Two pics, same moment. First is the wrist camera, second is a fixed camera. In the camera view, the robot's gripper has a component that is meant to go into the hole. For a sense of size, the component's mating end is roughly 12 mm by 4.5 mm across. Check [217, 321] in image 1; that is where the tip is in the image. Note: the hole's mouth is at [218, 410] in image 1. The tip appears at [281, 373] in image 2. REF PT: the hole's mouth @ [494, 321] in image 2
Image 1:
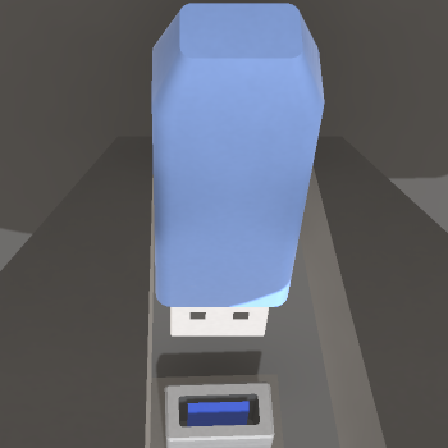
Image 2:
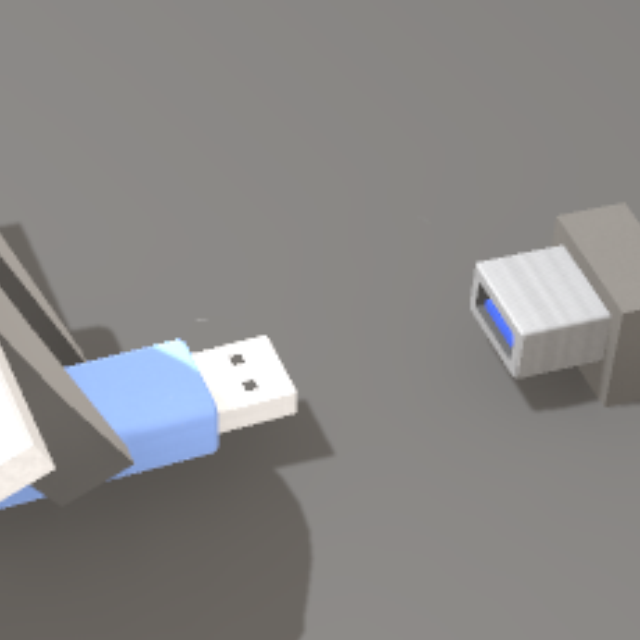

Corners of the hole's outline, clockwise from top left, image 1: [178, 396], [257, 393], [260, 424], [179, 426]
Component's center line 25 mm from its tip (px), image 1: [225, 212]
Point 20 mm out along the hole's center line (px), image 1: [224, 361]
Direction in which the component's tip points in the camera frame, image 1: [0.00, 0.57, 0.82]
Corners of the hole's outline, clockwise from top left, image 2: [479, 280], [514, 335], [510, 361], [475, 306]
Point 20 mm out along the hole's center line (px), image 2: [367, 347]
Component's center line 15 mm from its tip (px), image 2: [179, 399]
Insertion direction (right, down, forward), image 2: [0.89, -0.22, 0.40]
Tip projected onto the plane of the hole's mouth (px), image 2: [498, 327]
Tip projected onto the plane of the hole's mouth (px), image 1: [209, 410]

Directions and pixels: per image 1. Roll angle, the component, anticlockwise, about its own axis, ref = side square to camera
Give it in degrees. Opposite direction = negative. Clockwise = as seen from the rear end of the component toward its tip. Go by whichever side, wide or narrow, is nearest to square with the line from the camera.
5.6

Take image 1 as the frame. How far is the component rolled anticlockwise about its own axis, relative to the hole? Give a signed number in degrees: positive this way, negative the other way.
-1.7

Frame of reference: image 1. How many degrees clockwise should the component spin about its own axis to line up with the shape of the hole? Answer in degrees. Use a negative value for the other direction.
-1.7

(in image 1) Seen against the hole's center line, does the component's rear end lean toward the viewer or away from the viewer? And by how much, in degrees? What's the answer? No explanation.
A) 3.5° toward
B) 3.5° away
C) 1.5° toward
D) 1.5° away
B

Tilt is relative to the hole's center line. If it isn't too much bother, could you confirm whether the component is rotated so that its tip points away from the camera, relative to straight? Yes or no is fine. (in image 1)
No
